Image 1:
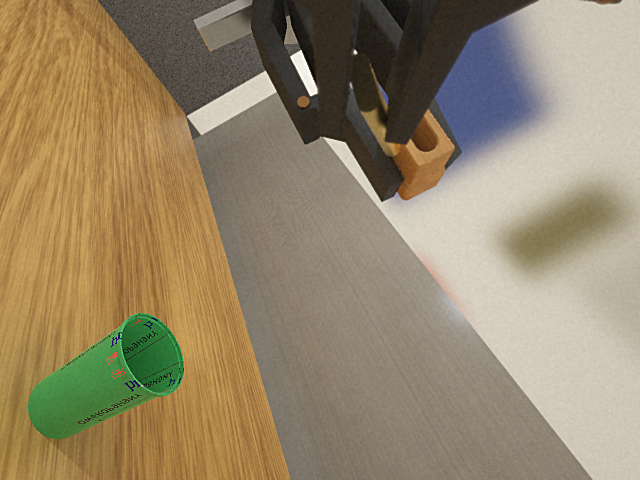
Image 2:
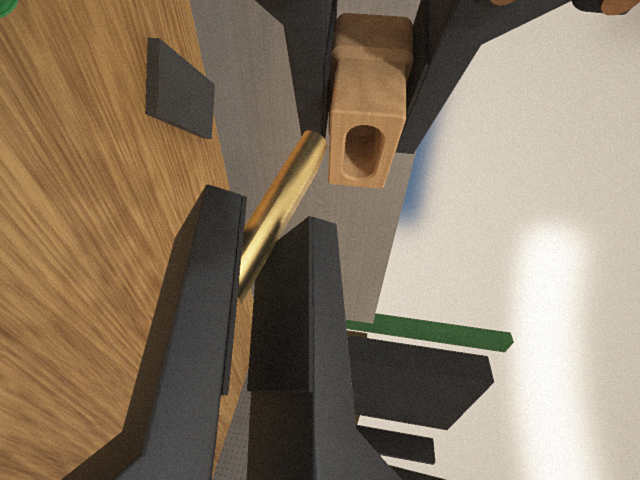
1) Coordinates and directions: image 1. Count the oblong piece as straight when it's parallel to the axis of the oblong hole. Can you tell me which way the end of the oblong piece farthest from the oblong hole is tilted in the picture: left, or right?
Left
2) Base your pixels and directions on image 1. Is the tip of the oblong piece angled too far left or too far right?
Too far right
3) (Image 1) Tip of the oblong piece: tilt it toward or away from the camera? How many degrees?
Toward, 14°
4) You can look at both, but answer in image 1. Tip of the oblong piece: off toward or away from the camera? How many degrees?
Away, 14°
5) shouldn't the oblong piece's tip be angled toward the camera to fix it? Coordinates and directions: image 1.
yes
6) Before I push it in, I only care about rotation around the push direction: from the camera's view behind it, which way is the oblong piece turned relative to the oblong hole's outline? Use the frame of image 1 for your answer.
Clockwise
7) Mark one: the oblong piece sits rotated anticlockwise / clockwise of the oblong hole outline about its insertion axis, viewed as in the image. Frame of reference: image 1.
clockwise
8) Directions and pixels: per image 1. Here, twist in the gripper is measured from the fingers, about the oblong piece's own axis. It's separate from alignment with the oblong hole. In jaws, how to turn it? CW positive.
+23°
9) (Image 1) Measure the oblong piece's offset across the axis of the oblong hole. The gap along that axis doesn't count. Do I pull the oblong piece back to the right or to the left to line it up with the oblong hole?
right
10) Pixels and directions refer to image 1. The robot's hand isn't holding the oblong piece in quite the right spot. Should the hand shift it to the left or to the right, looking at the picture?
It should shift it to the right.
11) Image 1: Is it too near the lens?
Yes
